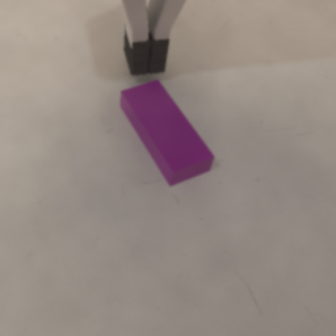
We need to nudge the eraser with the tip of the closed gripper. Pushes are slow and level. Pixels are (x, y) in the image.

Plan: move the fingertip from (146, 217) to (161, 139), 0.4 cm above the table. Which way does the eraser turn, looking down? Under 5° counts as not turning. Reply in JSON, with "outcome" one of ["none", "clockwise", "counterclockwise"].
{"outcome": "counterclockwise"}
